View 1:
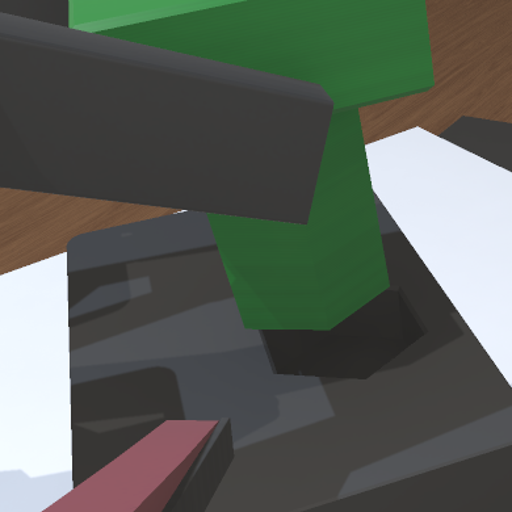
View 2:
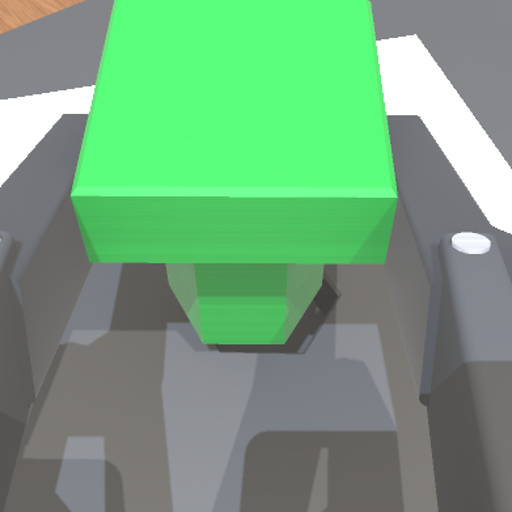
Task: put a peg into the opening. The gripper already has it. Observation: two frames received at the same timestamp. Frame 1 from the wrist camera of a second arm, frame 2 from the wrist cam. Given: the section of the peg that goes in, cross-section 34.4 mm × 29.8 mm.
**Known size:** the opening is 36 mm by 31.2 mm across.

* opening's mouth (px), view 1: (340, 327)
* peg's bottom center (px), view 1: (309, 286)
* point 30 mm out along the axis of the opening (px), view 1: (317, 196)
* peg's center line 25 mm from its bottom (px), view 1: (279, 172)
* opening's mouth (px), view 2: (262, 292)
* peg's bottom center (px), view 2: (245, 285)
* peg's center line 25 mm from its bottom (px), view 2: (243, 215)
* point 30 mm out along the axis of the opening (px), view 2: (266, 209)
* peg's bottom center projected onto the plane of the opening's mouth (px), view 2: (245, 307)
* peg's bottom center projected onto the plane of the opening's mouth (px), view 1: (316, 321)
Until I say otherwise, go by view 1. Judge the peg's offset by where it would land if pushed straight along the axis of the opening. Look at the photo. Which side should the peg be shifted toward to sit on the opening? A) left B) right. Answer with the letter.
B
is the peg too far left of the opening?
yes
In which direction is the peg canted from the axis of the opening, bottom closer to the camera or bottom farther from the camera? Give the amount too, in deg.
1° closer
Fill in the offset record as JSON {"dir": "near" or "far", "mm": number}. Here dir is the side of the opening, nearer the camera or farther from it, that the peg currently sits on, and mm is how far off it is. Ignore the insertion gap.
{"dir": "far", "mm": 3}
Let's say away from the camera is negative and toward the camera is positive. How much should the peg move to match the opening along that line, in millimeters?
+3 mm
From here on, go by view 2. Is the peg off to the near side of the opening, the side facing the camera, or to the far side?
near
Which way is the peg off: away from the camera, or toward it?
toward
